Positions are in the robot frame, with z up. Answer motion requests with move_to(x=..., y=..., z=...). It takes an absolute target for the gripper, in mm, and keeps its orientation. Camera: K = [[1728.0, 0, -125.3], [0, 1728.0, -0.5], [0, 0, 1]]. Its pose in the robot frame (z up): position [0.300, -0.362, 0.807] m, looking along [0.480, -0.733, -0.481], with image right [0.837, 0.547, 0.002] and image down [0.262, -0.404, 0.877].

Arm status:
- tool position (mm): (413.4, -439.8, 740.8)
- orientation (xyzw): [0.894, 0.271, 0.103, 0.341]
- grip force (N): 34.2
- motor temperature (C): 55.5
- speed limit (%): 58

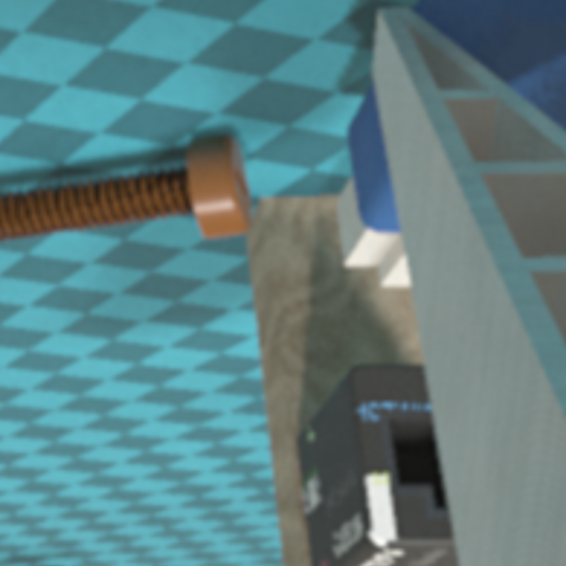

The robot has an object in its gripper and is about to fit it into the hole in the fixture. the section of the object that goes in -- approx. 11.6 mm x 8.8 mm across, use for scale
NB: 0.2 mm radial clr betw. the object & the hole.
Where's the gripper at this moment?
(413.4, -439.8, 740.8)
